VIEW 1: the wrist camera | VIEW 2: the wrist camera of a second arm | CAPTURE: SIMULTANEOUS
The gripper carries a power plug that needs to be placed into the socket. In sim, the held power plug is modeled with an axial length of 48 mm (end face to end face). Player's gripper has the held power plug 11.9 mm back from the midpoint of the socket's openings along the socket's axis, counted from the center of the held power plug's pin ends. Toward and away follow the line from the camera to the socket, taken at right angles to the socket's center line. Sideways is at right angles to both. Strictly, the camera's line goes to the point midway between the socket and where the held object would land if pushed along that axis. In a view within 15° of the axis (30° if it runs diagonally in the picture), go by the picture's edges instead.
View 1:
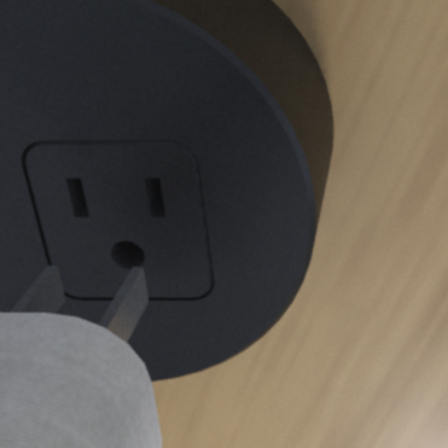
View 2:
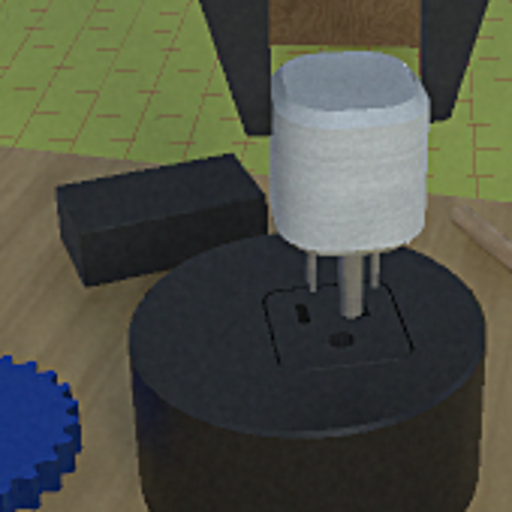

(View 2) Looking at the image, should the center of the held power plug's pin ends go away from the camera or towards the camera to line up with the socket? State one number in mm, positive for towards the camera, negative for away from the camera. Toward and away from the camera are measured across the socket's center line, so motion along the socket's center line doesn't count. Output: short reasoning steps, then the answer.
View 2: tip at (345, 296), socket at (336, 323)
View 1: tip at (105, 309), socket at (122, 225)
Let g be the gap along the axis, d the offset away from view 2's camera, and s the offset to the right in view 2
s ≈ 2.0 mm
In view 2 it looks 5.4 mm out along the axis: 0.82 g + 0.57 d = 5.4
In view 1 it looks 11.9 mm out along the axis: 0.61 g - 0.7 d - 0.38 s = 11.9
Solving: g = 11.9 mm, d = -7.7 mm
Answer: -7.7
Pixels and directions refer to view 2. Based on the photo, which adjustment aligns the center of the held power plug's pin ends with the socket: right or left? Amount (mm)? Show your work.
Tip at (345, 296), socket at (336, 323)
Gap along the axis ≈ 11.9 mm
Pushed straight in, it lands at (345, 345)
Its miss has a component of 9.4 px right
Scale that way ≈ 4.8 px/mm
Offset = 9.4 / 4.8 = 2.0 mm
Answer: Left, 2.0 mm
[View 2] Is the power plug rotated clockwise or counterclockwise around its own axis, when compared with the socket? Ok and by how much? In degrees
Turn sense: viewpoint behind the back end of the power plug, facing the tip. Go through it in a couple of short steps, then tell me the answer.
Across its tip, its midline runs from (310, 299) to (380, 293)
Matched to the socket, that would run from (311, 300) to (380, 293)
So it's rolled about 1° clockwise
Answer: Clockwise, 1°
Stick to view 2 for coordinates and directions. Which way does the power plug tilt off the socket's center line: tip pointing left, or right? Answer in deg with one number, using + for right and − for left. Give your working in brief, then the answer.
Tip at (345, 296)
30 mm back along its center line: (347, 165)
If it were straight, that would be at (345, 165)
The difference has a component of 1.5 px right
At about 5.2 px/mm, that's 1.5 / 5.2 = 0.3 mm
Its back end leans asin(0.3 / 30) = 1° that way, so its tip points left
Answer: -1
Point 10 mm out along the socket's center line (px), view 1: (97, 259)
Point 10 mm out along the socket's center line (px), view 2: (336, 283)
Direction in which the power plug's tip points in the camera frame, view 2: [-0.02, 0.89, 0.46]
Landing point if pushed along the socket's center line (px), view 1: (133, 265)
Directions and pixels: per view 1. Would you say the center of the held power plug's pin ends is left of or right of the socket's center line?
Right
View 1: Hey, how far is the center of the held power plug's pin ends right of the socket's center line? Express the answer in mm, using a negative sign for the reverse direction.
5.2
